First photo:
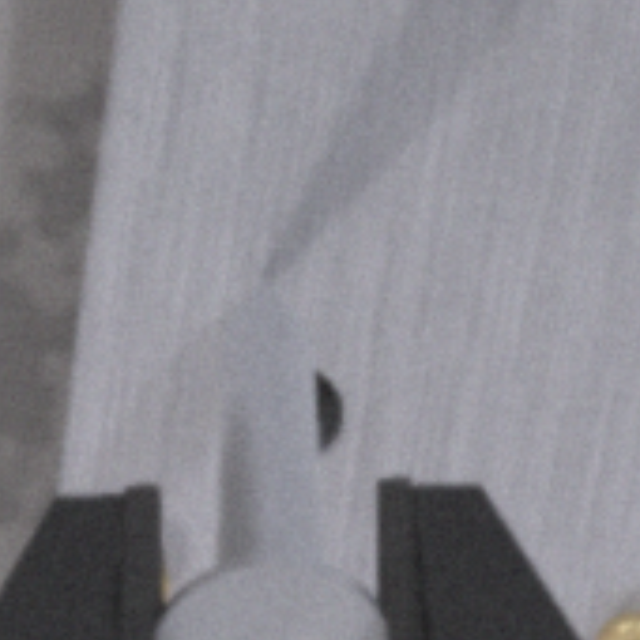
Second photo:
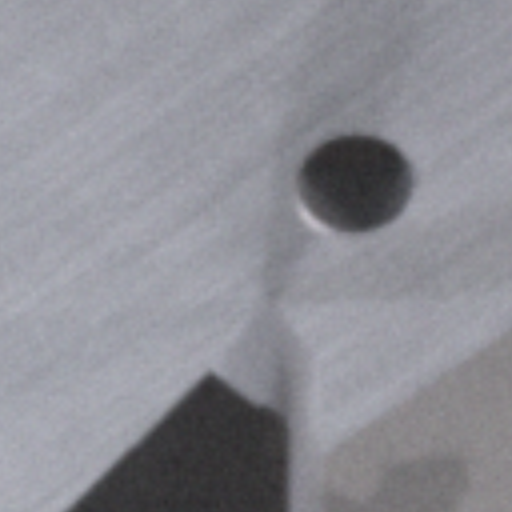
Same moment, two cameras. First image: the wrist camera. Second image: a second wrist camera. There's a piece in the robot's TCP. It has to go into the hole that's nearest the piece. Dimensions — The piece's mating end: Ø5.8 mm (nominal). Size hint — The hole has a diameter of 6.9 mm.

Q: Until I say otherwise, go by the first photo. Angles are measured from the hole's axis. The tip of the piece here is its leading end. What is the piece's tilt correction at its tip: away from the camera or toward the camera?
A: The tip needs 4° away from the camera.

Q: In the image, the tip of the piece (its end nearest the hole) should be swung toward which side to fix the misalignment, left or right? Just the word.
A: right

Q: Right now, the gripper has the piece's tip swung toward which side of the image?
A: Left

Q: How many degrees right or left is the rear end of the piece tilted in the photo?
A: 3° right.

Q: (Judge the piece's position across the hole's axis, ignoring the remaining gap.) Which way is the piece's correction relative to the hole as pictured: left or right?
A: Right

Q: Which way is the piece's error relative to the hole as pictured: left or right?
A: Left

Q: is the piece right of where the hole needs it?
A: no

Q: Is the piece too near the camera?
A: Yes

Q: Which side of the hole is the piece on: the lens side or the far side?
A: the lens side

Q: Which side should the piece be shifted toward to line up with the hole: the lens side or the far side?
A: the far side
